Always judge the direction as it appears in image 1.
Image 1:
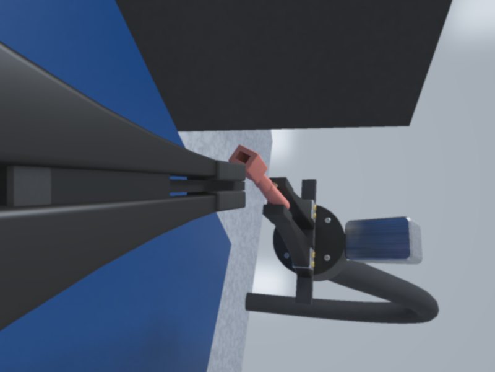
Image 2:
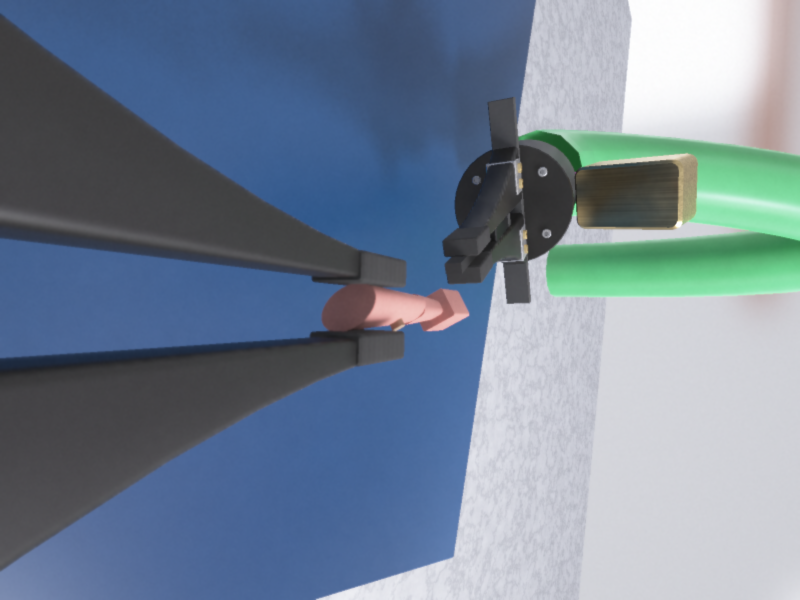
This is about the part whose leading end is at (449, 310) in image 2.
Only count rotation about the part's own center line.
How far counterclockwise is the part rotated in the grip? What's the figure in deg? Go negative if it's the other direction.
-29
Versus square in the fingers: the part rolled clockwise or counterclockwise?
Clockwise
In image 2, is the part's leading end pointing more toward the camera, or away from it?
Away
